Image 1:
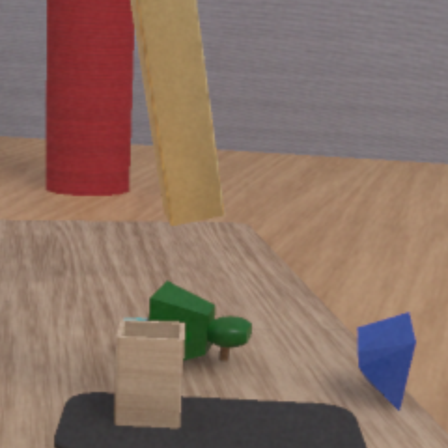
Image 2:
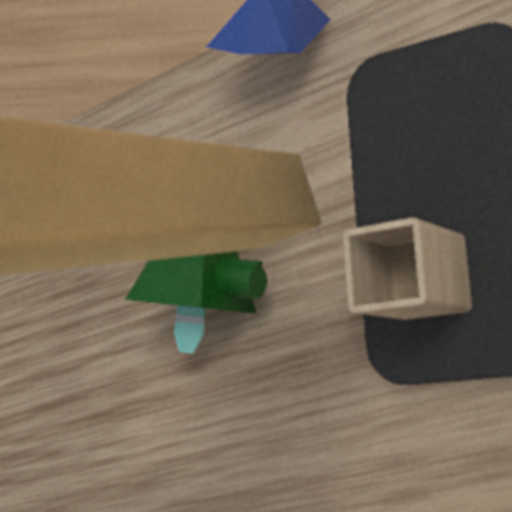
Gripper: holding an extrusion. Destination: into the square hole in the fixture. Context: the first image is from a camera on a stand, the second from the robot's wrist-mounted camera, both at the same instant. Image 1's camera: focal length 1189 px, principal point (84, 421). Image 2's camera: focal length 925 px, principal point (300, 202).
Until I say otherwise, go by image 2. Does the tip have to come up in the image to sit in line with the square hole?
no
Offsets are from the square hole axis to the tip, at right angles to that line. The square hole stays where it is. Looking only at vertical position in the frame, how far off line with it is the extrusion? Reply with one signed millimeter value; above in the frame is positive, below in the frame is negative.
+7.3 mm
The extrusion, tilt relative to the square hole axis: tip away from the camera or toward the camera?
away
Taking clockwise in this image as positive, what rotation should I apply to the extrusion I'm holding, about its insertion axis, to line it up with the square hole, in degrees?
+10.2°
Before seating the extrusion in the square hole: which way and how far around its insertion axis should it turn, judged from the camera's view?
clockwise 10.2°
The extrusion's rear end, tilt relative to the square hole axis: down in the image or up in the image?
down
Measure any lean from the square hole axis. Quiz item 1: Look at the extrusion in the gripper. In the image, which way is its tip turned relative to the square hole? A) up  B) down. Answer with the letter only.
A
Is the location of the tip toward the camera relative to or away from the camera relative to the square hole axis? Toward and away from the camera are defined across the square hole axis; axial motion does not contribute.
away
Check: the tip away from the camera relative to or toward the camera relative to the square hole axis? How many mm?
away, 9.1 mm
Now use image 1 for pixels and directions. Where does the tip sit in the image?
(193, 213)
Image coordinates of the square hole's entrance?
(151, 329)
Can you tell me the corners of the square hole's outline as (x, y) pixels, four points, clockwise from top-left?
(125, 321), (180, 323), (179, 338), (121, 336)
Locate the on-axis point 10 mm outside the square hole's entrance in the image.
(152, 295)
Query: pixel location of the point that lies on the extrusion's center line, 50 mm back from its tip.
(166, 27)
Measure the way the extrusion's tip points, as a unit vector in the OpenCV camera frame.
[0.18, 0.88, 0.45]
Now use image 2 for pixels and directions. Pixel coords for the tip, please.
(277, 201)
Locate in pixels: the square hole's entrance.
(383, 265)
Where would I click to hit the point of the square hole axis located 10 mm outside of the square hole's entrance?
(361, 260)
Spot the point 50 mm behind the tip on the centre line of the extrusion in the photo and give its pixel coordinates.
(135, 200)
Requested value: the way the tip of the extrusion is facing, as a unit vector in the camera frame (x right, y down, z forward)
[0.39, 0.00, 0.92]
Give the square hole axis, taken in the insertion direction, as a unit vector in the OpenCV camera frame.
[0.53, 0.16, 0.83]
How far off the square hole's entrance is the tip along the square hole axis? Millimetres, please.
32.2 mm
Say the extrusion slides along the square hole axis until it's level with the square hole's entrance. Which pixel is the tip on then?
(356, 224)
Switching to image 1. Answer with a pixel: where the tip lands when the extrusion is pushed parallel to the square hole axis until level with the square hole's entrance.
(187, 326)
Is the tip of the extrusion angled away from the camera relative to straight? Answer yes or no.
yes
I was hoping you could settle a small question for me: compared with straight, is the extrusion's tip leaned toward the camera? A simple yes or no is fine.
No
